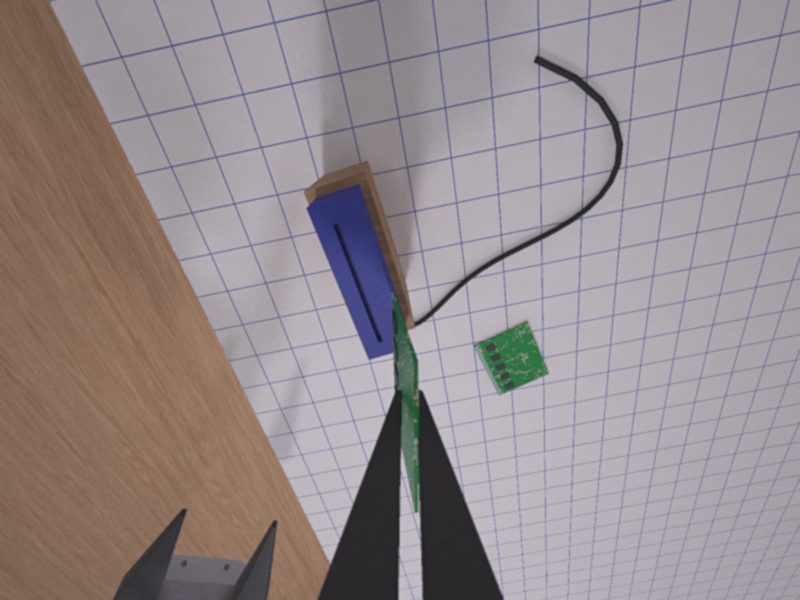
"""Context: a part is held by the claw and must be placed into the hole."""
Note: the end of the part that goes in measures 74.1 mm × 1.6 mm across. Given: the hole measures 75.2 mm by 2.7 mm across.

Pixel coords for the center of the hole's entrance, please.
[359, 287]
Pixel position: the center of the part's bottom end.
[394, 358]
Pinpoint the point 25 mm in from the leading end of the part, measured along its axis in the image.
[402, 388]
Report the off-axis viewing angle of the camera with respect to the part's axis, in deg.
34
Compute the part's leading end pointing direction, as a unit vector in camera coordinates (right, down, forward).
[-0.15, -0.40, 0.90]
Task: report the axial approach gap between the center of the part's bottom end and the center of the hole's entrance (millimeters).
30.5
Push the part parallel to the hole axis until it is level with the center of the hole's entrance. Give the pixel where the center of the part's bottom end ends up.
[392, 328]
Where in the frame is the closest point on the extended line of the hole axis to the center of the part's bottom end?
[357, 313]
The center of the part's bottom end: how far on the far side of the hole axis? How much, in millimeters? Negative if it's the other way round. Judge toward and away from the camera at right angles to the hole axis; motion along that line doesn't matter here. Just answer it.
+26.6
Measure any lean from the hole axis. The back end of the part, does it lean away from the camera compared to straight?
No
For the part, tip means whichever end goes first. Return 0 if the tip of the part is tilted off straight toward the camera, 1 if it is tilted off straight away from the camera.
1
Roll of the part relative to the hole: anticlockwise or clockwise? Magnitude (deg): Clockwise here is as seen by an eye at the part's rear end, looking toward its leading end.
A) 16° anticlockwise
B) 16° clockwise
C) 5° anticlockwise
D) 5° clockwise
B
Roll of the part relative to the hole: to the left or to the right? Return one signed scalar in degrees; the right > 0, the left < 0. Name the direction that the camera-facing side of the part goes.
+16
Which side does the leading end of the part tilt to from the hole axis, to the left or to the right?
left
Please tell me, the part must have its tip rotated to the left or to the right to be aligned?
To the right.
